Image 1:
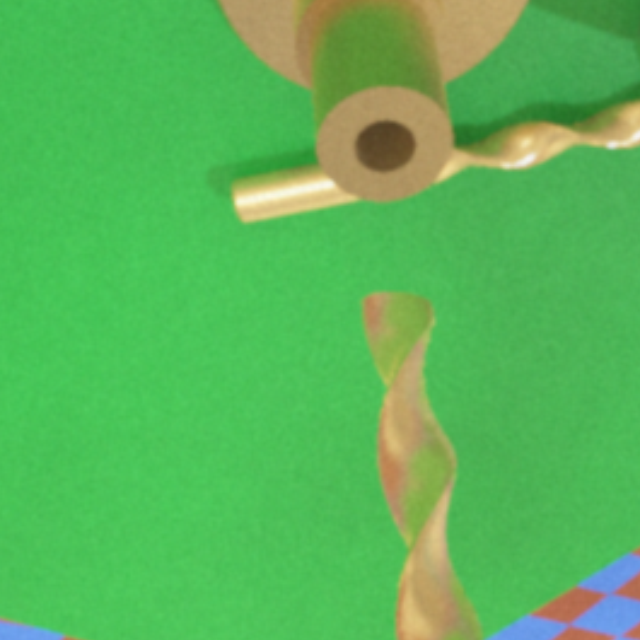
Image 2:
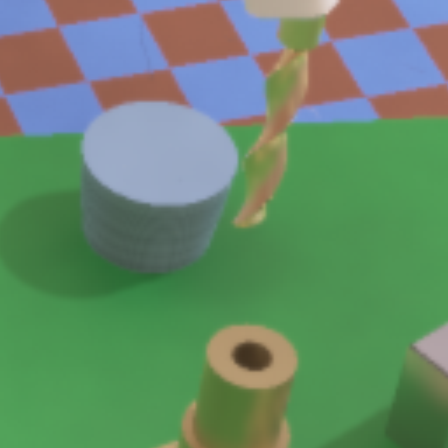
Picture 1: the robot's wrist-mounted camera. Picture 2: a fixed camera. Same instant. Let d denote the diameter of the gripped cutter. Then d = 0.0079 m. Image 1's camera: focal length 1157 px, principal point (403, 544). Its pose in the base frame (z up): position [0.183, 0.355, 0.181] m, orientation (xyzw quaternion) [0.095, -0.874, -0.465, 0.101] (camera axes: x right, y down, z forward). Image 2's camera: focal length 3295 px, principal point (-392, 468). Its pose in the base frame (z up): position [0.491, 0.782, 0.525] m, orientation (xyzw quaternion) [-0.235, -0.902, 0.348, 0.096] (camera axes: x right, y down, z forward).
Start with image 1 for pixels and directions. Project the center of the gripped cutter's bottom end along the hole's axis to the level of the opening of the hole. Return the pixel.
(373, 107)
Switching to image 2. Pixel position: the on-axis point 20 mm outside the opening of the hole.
(267, 284)
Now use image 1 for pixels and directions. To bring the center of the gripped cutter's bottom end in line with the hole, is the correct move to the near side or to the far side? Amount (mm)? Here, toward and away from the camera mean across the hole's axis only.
far side, 6.2 mm
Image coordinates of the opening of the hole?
(385, 146)
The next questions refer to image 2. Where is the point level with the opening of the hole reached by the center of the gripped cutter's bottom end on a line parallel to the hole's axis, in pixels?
(223, 344)
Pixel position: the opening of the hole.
(252, 356)
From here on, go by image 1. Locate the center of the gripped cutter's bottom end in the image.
(396, 303)
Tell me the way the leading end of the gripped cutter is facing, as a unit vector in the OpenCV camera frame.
[-0.10, -0.85, 0.52]
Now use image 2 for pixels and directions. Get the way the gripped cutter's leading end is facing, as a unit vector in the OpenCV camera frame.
[-0.04, 0.66, 0.75]
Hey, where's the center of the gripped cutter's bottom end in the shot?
(250, 218)
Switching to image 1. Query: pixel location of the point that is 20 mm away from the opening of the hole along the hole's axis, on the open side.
(398, 252)
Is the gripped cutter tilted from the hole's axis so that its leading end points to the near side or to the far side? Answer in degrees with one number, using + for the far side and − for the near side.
-2
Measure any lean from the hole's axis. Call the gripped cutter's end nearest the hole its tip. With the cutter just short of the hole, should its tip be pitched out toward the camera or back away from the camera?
Back away from the camera
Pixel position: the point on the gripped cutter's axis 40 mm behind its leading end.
(438, 626)
